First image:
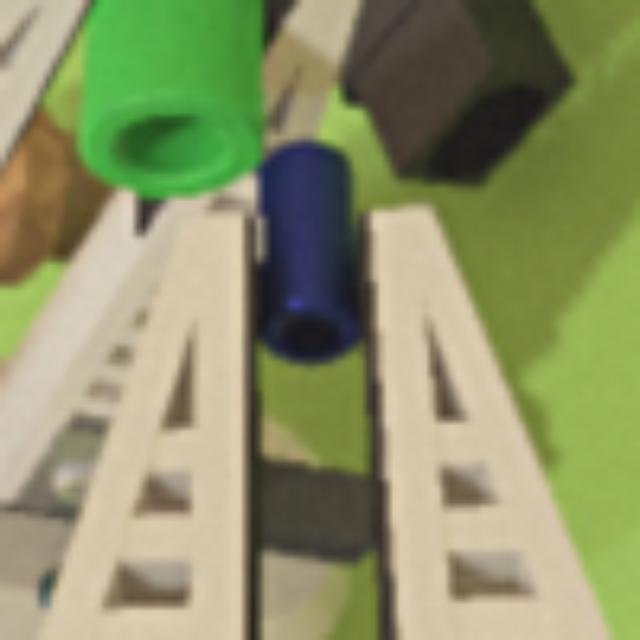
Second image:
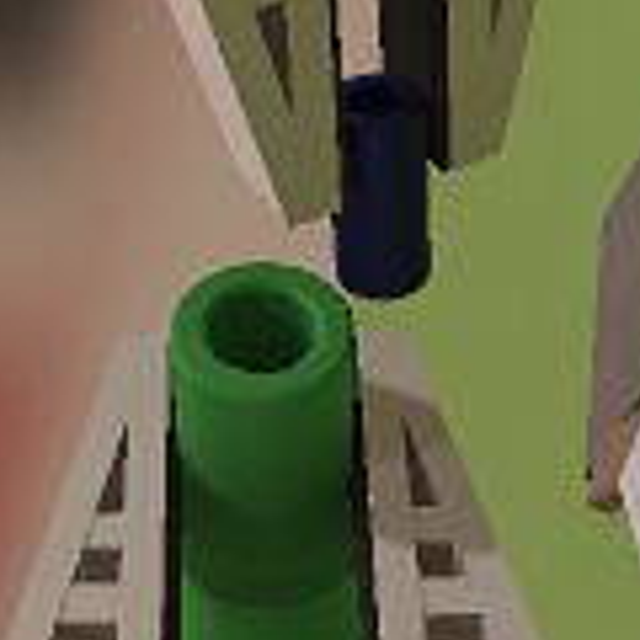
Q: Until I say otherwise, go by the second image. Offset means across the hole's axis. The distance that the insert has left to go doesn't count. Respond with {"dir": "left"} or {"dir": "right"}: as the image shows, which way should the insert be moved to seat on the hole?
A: {"dir": "left"}
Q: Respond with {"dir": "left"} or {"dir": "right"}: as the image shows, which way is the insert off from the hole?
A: {"dir": "right"}
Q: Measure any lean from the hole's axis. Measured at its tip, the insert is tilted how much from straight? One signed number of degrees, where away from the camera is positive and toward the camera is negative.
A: -8°
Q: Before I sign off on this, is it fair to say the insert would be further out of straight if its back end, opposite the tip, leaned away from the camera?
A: Yes
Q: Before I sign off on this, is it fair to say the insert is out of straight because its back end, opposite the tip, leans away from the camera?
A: Yes
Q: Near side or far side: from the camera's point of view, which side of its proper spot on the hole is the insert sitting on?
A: Far side
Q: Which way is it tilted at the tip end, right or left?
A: right
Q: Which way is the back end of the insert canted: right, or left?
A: It's canted left.
